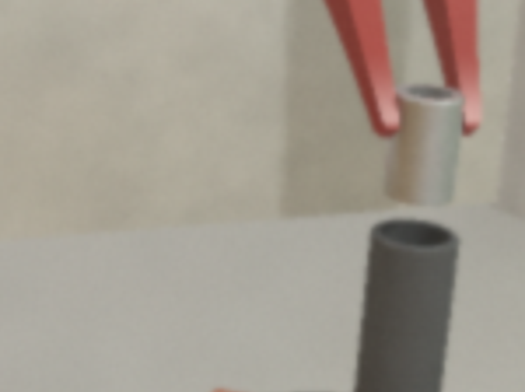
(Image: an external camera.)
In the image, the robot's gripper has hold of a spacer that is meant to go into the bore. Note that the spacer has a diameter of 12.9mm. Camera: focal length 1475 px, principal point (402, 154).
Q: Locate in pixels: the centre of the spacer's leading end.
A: (418, 194)
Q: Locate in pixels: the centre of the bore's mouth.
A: (415, 233)
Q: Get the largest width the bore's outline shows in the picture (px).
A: 72 px
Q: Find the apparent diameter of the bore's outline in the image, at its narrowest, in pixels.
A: 24 px
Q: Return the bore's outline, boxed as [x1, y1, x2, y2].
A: [379, 221, 451, 246]
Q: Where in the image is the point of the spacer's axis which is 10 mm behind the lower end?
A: (423, 141)
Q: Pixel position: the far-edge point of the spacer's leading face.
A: (419, 183)
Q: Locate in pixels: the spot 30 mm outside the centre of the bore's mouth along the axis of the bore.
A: (433, 73)
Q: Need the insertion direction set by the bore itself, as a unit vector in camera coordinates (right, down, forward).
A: [-0.10, 0.95, 0.28]
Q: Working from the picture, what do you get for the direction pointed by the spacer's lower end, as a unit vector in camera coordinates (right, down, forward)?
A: [-0.10, 0.95, 0.28]
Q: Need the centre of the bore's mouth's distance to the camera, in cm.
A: 26.9 cm
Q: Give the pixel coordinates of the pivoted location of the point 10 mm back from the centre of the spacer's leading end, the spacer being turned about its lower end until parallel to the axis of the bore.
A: (423, 141)
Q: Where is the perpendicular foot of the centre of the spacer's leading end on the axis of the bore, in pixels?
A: (419, 193)
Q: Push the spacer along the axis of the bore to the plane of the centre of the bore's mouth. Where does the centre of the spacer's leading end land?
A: (413, 234)
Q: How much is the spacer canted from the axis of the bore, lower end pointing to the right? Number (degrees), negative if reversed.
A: 0
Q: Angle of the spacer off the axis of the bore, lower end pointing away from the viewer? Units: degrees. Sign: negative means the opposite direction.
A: 0
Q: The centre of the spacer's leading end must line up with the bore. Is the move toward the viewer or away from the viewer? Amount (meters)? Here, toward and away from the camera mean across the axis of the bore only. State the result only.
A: away, 0.0009 m
